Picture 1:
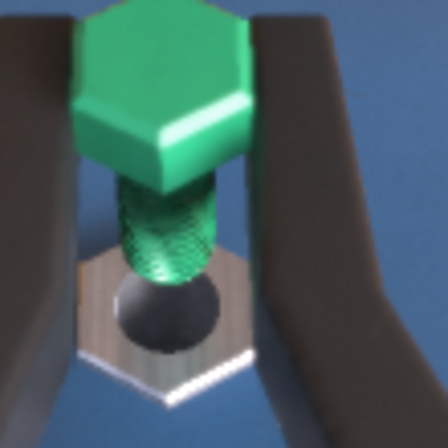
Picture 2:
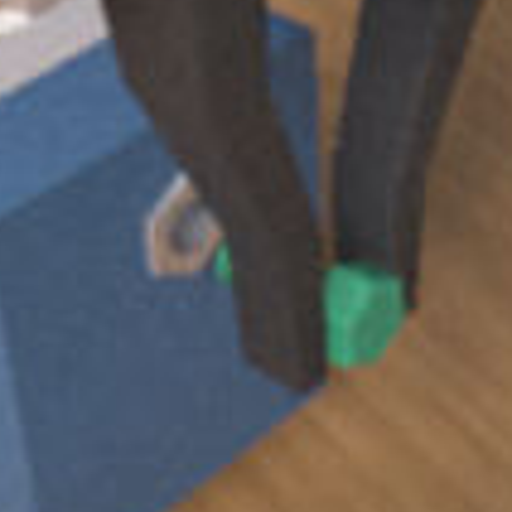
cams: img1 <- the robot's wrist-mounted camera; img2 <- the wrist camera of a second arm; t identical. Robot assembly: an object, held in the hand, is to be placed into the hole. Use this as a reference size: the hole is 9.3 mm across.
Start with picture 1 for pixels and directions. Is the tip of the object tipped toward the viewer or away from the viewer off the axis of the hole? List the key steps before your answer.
If it were straight, the object would be seen about 32° from end-on
It's seen about 29° from end-on
Its tail end leans 32 - 29 = 3° toward the viewer, so its tip points away from the viewer
So: away
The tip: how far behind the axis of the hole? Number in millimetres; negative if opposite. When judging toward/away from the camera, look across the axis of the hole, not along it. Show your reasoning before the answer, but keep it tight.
Picture 1: tip at (167, 243), hole at (167, 305)
Picture 2: tip at (233, 255), hole at (192, 226)
Let g be the gap along the axis, d the offset away from picture 1's camera, and s the offset to the right in picture 1
s ≈ 0.0 mm
In picture 1 it looks 5.1 mm out along the axis: 0.5 g + 0.87 d = 5.1
In picture 2 it looks 7.1 mm out along the axis: 0.81 g + 0.44 d - 0.39 s = 7.1
Solving: g = 8.1 mm, d = 1.2 mm
So: 1.2
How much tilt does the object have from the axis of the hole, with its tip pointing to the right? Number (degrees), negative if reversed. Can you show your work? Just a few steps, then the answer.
Tip at (167, 243)
20 mm back along its center line: (163, 108)
If it were straight, that would be at (168, 97)
The difference has a component of 5.6 px to the left
At about 13.61 px/mm, that's 5.6 / 13.61 = 0.4 mm
Its tail end leans asin(0.4 / 20) = 1° that way, so its tip points to the right
So: 1
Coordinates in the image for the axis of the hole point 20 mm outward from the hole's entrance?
(168, 174)
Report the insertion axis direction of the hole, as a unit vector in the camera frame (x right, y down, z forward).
[0.00, 0.66, 0.75]
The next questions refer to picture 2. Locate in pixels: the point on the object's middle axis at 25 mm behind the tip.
(368, 321)
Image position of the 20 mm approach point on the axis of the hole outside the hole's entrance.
(294, 283)
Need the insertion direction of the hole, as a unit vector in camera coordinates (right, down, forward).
[-0.74, -0.44, 0.51]
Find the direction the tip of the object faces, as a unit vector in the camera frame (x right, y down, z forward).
[-0.75, -0.39, 0.53]
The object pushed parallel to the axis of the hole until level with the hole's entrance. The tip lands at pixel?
(192, 232)
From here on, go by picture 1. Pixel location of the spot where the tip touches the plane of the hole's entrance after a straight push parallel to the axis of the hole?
(167, 294)
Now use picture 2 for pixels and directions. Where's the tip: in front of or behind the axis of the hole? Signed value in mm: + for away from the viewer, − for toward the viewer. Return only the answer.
0.8
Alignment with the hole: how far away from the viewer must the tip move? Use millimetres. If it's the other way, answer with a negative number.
-0.8
